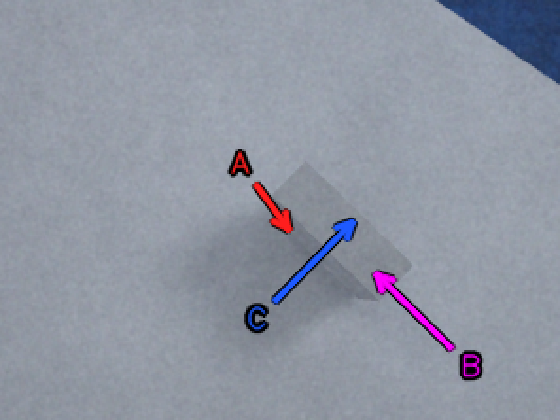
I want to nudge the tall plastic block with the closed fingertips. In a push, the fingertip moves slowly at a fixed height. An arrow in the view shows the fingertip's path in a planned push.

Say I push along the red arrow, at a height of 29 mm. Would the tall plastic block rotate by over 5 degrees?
Yes
